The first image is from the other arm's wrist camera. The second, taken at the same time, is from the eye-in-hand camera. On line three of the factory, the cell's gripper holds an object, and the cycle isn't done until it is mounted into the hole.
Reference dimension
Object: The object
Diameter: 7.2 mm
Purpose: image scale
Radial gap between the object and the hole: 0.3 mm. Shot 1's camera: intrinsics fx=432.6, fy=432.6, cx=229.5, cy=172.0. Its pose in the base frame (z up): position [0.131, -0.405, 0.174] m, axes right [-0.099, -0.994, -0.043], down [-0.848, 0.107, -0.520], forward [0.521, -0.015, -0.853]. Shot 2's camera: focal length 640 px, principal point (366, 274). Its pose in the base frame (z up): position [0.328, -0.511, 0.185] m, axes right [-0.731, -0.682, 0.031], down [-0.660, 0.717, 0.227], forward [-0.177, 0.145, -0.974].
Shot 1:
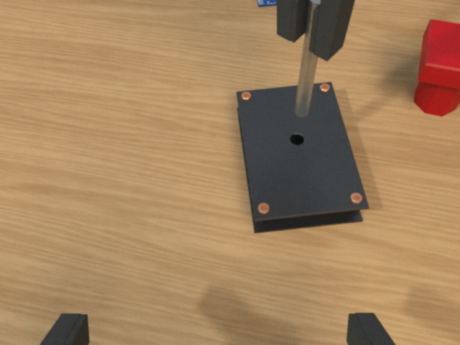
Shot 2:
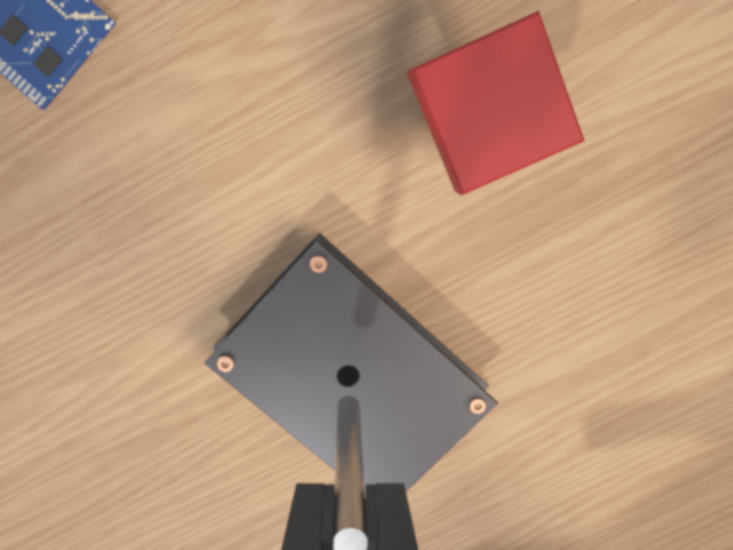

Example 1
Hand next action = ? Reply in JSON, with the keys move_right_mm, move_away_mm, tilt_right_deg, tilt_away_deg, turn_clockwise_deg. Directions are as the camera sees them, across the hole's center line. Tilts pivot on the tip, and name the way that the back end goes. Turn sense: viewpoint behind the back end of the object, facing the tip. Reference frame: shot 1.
{"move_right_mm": 0.1, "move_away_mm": 0.2, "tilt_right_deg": 0, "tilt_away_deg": 0, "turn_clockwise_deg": 0}
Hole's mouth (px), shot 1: (297, 139)
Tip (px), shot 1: (301, 111)
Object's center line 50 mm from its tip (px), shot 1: (313, 34)
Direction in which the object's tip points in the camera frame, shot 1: [0.04, 0.52, 0.85]
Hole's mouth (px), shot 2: (348, 376)
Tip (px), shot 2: (348, 406)
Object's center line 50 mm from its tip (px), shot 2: (349, 496)
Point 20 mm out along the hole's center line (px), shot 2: (348, 400)
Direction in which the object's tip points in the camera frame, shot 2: [-0.03, -0.23, 0.97]
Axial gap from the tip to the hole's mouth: 2.4 cm
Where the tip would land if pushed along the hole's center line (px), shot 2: (348, 376)
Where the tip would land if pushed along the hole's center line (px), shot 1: (297, 139)
